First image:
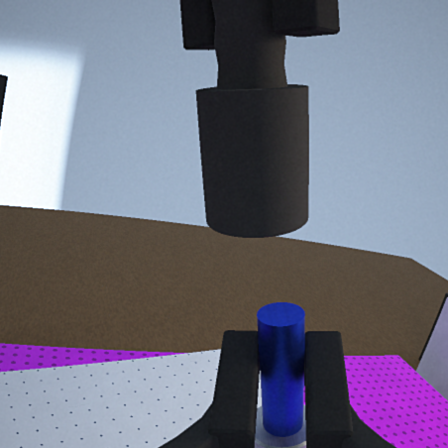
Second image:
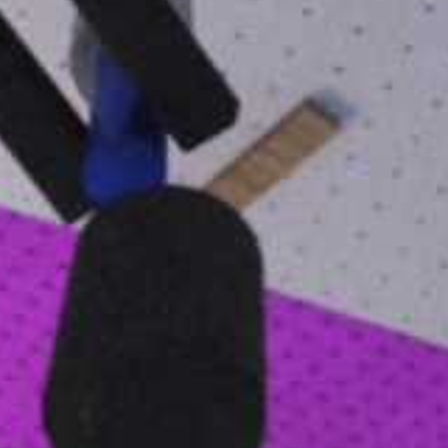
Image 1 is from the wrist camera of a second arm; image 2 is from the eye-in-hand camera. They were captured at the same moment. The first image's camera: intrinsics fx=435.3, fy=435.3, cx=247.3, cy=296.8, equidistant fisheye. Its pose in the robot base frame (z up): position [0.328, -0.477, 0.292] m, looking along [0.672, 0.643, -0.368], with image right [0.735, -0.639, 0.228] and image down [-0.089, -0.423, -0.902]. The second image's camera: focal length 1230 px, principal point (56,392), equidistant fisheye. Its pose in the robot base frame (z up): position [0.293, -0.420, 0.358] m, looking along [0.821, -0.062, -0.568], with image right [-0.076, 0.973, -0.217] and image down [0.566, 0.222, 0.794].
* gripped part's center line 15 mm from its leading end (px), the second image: (159,353)
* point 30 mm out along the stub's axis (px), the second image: (115,330)
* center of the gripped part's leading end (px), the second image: (168,267)
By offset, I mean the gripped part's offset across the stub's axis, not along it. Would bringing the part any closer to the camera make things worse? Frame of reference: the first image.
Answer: No
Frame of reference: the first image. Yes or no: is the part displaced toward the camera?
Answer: No
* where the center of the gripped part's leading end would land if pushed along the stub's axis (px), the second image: (168,176)
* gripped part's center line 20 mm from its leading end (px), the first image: (253,112)
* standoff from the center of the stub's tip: 18.9 mm
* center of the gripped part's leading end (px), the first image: (257,218)
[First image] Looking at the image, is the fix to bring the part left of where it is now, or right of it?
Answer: The fix is to bring it right.
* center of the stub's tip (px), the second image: (124,175)
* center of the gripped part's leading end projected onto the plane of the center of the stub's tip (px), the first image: (261,306)
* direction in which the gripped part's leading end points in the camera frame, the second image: [0.12, -0.60, 0.79]
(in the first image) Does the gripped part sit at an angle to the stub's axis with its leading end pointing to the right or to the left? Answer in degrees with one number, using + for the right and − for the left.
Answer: -1
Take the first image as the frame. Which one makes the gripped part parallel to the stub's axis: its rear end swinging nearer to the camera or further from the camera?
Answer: further
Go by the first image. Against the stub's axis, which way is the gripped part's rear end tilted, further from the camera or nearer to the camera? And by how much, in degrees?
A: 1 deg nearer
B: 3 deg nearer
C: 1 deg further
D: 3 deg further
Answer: B
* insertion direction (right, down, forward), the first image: [0.06, 0.88, 0.46]
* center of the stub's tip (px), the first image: (280,313)
